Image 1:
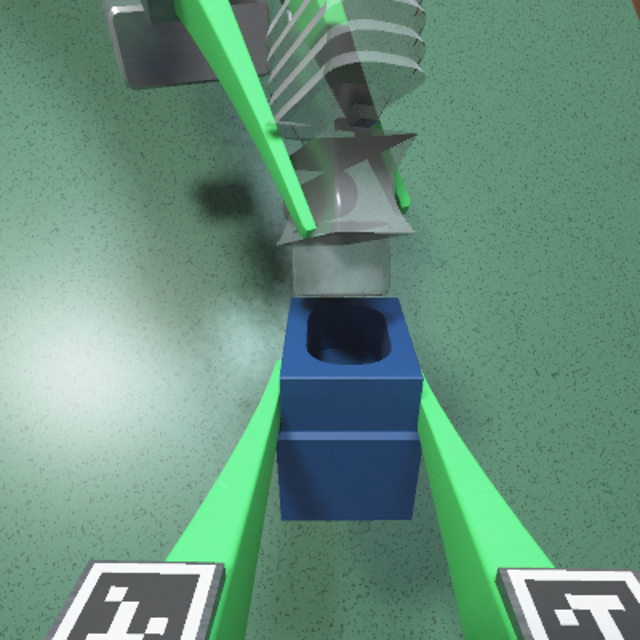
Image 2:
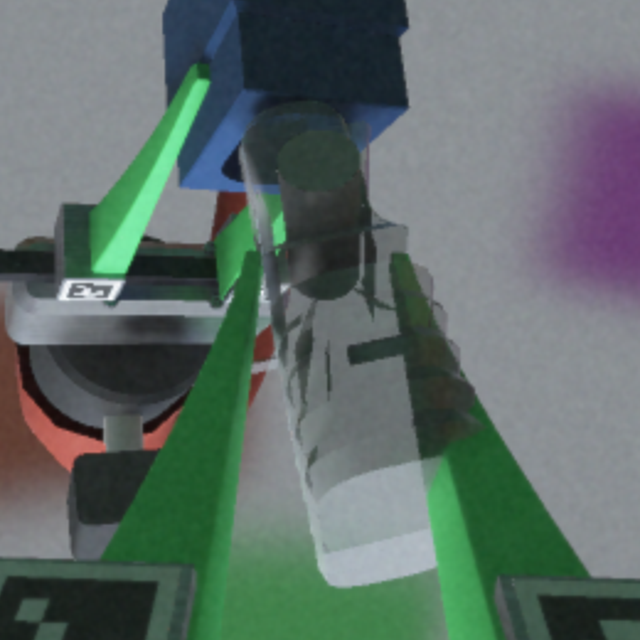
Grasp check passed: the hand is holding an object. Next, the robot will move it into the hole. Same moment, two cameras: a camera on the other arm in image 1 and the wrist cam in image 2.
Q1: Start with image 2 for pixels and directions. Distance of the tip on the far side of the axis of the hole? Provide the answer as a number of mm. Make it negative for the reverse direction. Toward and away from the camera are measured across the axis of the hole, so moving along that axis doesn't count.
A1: -9.1

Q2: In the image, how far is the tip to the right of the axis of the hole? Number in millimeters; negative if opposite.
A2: 1.9

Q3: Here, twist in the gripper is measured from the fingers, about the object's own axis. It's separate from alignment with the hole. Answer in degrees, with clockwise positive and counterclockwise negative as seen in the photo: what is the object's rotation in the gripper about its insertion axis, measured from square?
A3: -4°

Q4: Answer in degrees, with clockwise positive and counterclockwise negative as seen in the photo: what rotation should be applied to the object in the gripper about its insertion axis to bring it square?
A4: +4°

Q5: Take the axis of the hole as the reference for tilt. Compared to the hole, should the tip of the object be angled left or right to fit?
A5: Right.

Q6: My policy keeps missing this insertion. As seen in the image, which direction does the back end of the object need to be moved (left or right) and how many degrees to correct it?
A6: Left, 7 degrees

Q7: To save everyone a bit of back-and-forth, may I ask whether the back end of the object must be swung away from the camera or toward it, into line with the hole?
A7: Away

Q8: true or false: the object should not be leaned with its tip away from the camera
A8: true

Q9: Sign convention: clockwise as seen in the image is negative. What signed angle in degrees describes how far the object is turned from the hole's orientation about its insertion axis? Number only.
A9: 23

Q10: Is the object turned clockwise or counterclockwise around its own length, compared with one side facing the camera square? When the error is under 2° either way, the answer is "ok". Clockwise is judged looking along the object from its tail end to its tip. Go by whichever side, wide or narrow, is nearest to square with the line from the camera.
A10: clockwise

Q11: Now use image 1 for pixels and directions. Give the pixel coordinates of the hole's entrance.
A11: (347, 331)

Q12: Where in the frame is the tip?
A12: (339, 295)

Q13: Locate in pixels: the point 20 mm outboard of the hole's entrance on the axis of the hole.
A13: (349, 256)

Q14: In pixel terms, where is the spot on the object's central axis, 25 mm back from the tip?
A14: (337, 196)

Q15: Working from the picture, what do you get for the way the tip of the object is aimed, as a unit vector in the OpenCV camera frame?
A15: [0.02, 0.98, 0.21]

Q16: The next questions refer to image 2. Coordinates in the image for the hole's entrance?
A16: (284, 152)

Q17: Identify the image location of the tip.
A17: (294, 162)

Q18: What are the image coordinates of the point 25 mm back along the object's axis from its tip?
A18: (323, 267)

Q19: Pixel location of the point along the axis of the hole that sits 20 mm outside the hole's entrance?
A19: (292, 246)

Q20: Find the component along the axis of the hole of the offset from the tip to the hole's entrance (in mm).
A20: 6.3

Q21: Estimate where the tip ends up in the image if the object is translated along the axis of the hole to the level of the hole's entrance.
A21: (291, 132)

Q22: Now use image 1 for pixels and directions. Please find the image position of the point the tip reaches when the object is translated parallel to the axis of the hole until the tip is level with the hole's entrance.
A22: (339, 316)
